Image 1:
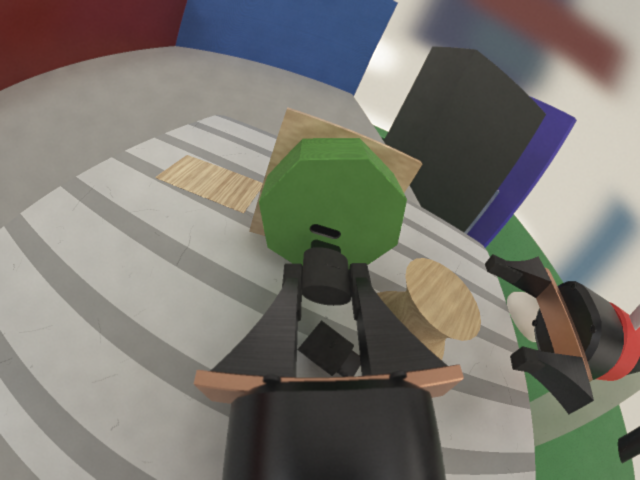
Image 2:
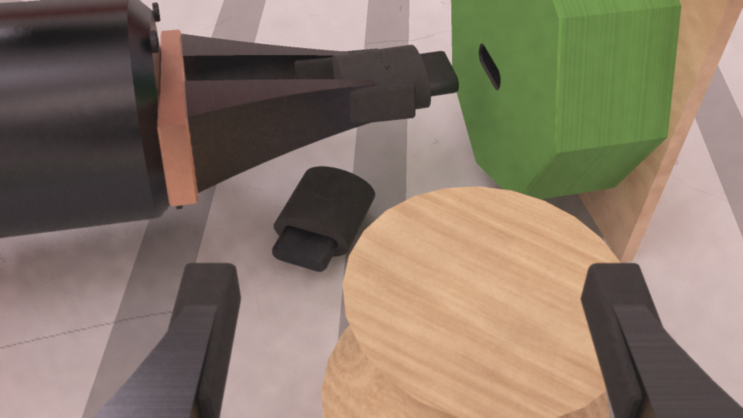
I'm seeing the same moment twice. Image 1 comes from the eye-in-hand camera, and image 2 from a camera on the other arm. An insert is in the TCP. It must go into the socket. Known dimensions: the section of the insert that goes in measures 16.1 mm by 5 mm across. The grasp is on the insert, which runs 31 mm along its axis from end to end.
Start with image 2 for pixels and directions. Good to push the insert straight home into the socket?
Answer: Yes. It's lined up and straight, so guide it straight in.

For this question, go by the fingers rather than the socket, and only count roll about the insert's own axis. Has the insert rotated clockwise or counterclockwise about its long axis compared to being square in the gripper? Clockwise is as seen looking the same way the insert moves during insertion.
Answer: clockwise
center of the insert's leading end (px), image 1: (325, 245)
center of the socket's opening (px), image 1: (325, 231)
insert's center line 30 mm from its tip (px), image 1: (326, 294)
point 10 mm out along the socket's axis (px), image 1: (325, 244)
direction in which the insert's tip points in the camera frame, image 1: [0.03, -0.68, 0.73]
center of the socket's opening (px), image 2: (489, 66)
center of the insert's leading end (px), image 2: (450, 71)
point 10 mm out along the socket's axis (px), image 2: (455, 70)
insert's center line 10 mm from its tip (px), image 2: (415, 76)
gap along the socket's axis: 11.3 mm
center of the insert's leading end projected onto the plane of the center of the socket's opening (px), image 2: (489, 66)
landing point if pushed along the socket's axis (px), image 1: (325, 231)

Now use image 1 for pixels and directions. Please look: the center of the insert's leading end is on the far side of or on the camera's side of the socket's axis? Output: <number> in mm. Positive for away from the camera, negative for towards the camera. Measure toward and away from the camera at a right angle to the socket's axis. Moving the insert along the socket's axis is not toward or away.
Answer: 0.0

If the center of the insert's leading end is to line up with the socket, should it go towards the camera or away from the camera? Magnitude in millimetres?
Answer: 0.0 mm
